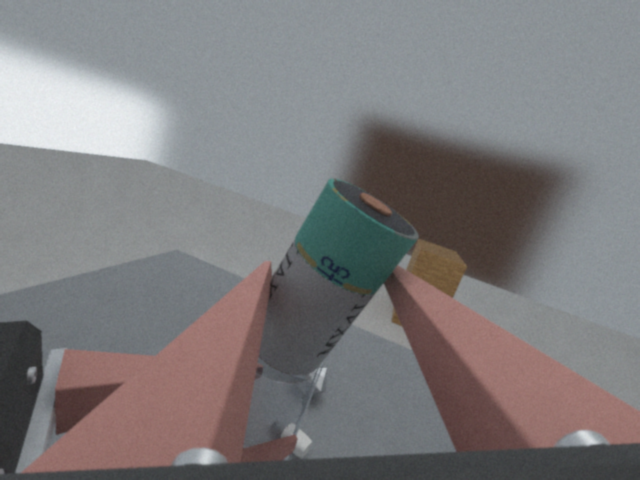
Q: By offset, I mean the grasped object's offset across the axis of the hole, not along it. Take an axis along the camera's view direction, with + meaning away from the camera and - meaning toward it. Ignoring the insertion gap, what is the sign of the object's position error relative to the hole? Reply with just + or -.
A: -
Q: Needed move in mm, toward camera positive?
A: -4.5 mm
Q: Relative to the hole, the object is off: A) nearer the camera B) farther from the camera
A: A
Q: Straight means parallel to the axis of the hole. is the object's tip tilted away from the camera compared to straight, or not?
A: yes
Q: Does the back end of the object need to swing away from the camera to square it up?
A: Yes
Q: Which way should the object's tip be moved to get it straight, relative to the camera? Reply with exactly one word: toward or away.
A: toward
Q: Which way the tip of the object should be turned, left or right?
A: It should be turned to the right.
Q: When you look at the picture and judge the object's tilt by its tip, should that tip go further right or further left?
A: The tip should go further right.
